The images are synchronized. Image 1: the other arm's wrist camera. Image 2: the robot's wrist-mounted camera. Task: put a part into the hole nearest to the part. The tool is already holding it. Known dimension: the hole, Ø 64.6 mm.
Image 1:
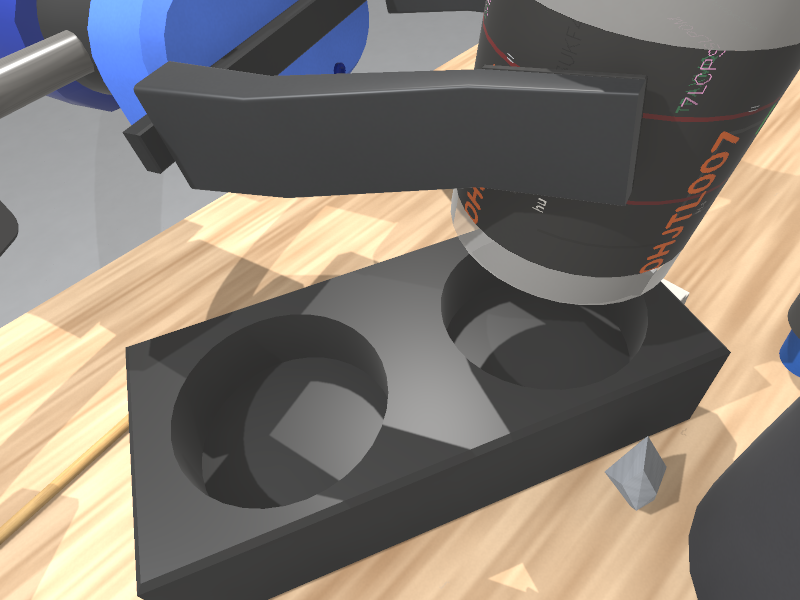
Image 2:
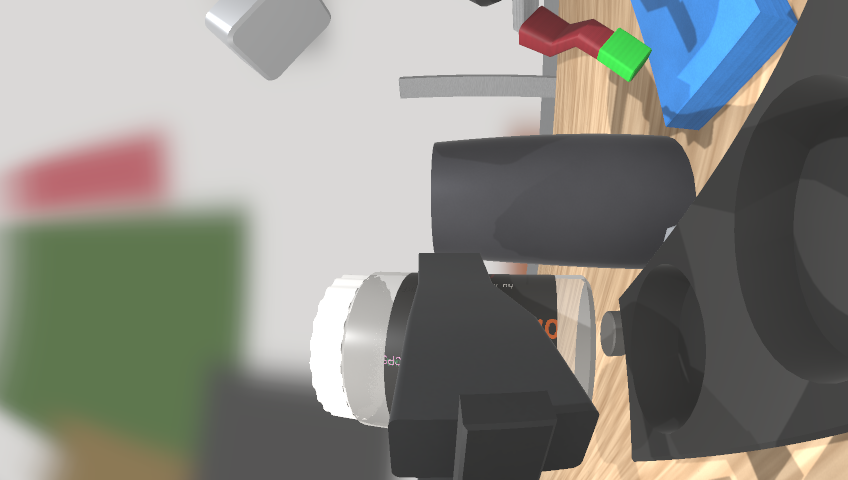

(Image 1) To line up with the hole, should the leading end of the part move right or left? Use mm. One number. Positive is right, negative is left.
-1
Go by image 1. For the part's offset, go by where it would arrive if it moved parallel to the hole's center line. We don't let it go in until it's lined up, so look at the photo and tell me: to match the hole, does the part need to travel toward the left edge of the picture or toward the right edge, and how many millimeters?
Toward the left edge, 1 mm
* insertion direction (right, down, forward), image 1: [0.09, 0.66, 0.75]
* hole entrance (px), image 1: (541, 303)
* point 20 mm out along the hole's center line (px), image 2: (614, 352)
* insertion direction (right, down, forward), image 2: [0.99, 0.00, -0.11]
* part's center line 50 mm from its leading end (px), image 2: (450, 354)
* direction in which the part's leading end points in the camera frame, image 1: [-0.06, 0.64, 0.77]
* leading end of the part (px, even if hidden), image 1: (558, 223)
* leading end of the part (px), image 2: (583, 359)
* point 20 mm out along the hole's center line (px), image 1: (547, 259)
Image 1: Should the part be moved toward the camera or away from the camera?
toward the camera
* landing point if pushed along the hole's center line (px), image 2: (659, 354)
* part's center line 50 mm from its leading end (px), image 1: (625, 50)
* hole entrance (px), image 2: (662, 349)
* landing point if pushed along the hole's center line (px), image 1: (546, 297)
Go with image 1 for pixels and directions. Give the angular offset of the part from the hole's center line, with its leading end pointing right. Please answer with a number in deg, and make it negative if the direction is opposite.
-9
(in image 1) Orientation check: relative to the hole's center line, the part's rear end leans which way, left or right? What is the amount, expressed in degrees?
right, 9°
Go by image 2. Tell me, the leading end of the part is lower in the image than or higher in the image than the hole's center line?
lower
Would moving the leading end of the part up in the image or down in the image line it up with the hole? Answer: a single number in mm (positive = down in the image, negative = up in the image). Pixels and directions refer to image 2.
-2
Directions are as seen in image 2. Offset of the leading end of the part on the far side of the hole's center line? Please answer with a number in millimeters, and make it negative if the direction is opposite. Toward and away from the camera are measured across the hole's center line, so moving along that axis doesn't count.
3
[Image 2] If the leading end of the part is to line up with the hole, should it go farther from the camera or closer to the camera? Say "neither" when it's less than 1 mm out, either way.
closer
